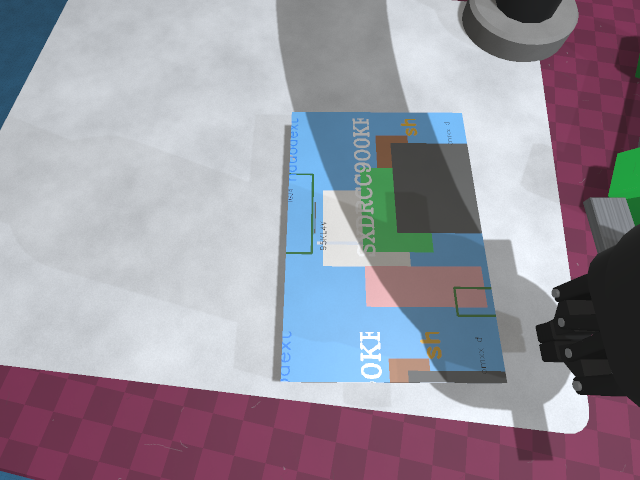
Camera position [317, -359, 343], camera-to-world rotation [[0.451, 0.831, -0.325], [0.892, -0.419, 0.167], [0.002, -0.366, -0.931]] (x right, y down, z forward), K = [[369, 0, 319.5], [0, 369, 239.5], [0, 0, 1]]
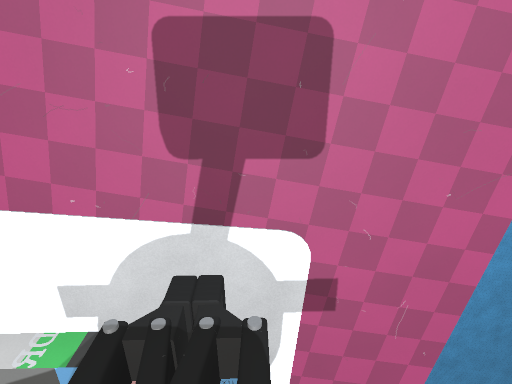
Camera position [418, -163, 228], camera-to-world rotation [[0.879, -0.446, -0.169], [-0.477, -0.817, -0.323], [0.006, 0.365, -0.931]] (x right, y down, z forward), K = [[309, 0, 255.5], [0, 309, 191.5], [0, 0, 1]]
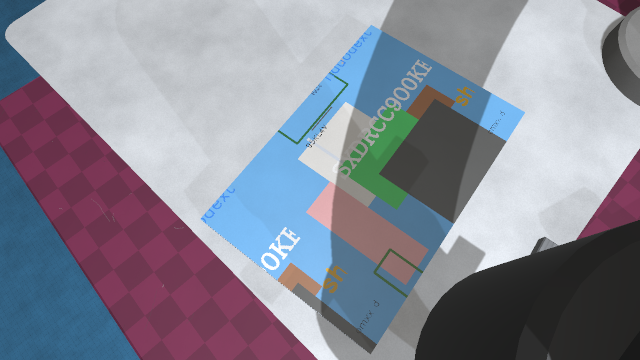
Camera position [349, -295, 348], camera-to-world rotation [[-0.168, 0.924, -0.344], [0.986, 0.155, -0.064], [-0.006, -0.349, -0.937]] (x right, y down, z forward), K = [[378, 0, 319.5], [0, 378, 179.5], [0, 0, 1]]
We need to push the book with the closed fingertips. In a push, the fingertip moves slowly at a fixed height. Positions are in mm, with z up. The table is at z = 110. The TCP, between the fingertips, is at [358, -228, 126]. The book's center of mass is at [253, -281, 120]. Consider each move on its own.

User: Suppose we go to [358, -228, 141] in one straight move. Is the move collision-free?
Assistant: Yes

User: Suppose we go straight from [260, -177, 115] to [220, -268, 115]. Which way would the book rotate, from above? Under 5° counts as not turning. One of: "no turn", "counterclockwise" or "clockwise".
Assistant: counterclockwise

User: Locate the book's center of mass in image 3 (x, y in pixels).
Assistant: [369, 168]

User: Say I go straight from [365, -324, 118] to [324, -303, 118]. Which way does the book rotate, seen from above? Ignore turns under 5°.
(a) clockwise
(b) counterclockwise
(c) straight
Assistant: c

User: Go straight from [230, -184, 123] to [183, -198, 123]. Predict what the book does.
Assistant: It slides, and turns counterclockwise by about 15° (seen from above).

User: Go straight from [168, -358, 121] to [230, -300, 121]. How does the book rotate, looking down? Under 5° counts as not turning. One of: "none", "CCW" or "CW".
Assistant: none
